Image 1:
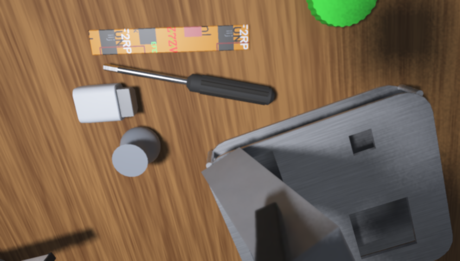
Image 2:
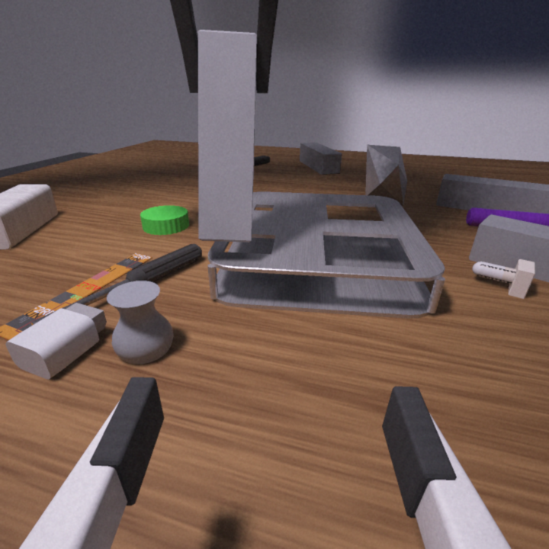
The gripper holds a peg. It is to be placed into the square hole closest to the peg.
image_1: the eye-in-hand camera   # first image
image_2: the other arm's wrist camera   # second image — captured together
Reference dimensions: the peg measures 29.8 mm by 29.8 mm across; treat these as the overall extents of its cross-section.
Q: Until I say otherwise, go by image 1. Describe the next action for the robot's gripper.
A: Tilt the peg's tail end 17 degrees left and 4 degrees to the far side, pivoting on its tip. Roll it 8 degrees clockwise, as seen from its tail end. Shift the peg 19.0 mm right and 7.4 mm to the far side. Then push it straight in.
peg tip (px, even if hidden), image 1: [230, 176]
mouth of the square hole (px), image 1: [258, 176]
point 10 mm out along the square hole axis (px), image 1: [259, 183]
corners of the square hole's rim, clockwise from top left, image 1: [229, 165], [272, 150], [285, 188], [244, 201]
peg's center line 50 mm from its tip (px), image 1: [258, 209]
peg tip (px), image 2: [227, 239]
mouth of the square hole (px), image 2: [250, 243]
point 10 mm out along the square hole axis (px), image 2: [250, 228]
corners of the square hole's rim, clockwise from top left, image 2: [232, 233], [275, 235], [271, 254], [222, 251]
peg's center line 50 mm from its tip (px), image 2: [228, 153]
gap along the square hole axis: 9.3 mm
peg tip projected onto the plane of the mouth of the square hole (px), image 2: [227, 252]
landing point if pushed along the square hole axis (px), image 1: [230, 170]
